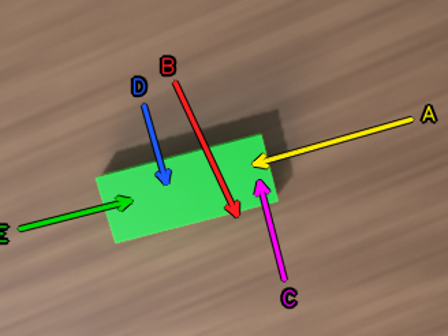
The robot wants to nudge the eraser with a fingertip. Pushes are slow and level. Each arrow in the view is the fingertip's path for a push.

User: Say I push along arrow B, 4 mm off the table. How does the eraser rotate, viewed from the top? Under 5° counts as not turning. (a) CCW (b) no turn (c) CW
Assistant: c
